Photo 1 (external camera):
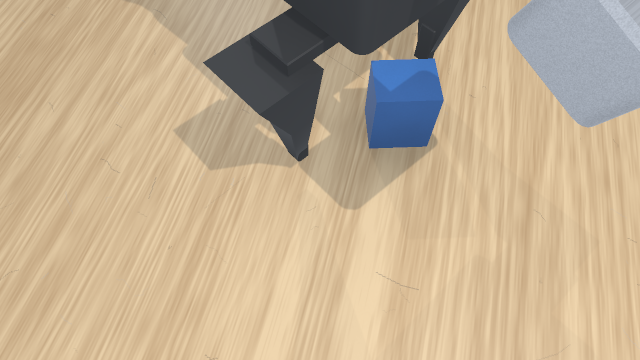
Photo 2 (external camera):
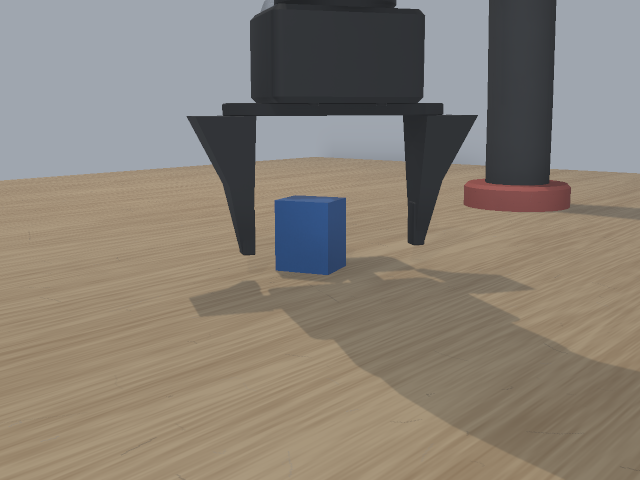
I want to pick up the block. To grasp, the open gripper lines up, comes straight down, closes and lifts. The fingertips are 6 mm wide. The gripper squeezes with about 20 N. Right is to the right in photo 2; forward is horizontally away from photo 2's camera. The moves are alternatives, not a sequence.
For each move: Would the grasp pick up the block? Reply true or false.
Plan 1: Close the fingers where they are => false
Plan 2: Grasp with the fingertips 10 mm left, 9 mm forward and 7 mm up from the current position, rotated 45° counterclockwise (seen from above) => true
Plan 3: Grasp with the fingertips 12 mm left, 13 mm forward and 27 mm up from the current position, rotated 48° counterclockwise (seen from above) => false
